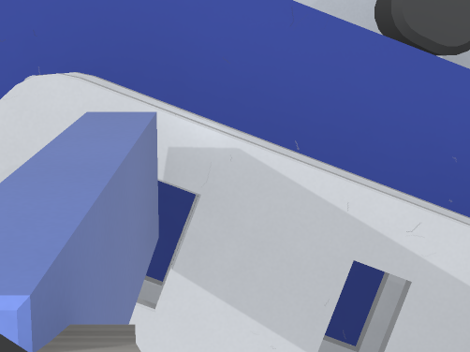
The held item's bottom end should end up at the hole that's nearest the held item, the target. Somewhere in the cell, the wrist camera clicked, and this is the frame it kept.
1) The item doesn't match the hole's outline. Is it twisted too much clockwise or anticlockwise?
anticlockwise
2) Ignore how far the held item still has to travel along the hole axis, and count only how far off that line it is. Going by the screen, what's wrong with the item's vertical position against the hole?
It's high
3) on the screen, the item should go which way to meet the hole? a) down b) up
a
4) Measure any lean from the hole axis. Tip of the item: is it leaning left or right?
Right.
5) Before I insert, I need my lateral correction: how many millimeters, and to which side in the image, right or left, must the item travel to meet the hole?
3.2 mm, right
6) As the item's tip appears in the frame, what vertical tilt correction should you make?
Tip tilted down
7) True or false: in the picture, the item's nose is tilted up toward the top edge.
True
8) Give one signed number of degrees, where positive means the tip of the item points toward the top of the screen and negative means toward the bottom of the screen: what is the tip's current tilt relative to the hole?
6
